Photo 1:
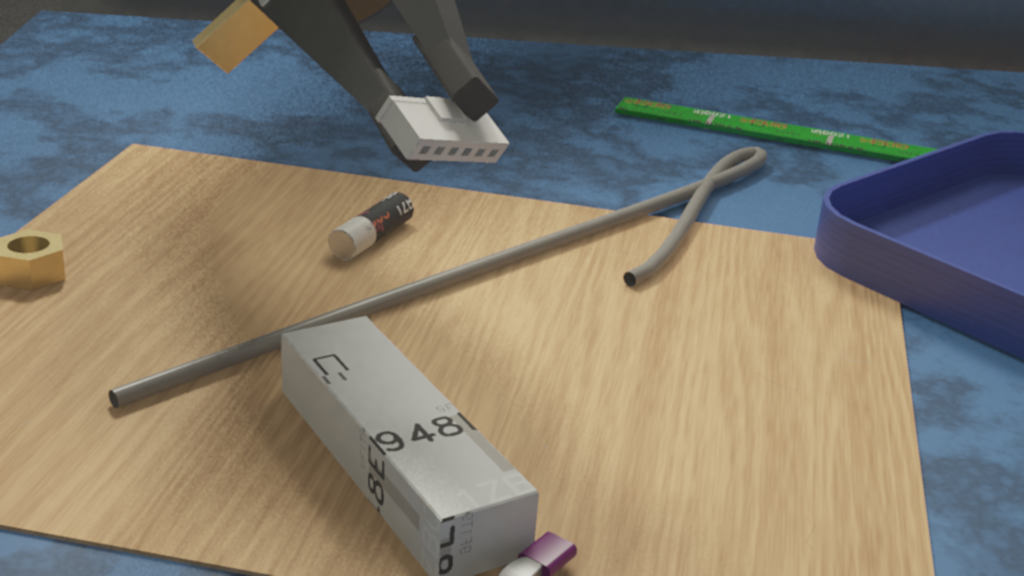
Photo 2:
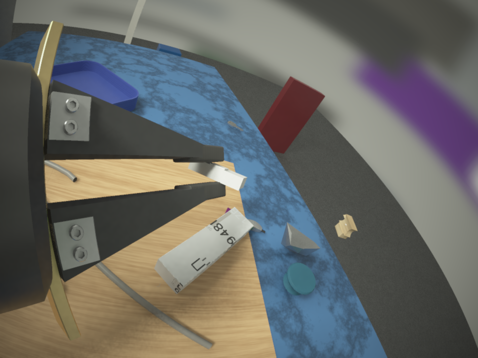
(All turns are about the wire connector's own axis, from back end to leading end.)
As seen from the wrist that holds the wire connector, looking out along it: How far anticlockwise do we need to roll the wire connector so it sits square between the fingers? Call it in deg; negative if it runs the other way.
25
